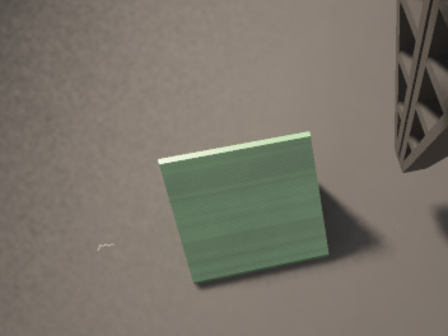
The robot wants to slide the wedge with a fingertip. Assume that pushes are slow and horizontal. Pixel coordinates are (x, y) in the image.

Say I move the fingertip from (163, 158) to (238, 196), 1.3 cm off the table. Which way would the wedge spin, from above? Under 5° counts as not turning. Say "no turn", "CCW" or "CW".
CCW
